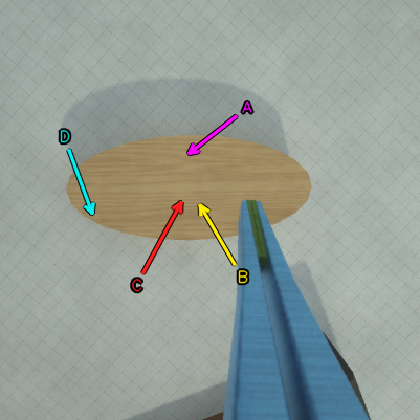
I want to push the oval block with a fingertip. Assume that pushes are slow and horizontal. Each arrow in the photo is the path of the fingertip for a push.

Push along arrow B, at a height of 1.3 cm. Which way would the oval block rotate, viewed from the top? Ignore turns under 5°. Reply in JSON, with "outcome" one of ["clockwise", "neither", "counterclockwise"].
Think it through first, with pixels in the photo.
The push goes from [234, 264] to [200, 205].
In the photo, it goes mostly up.
The center of mass is at [190, 186].
The push's line passes through the center of mass.
Pushing up, through the center of mass, slides it with almost no turn.
Answer: {"outcome": "neither"}
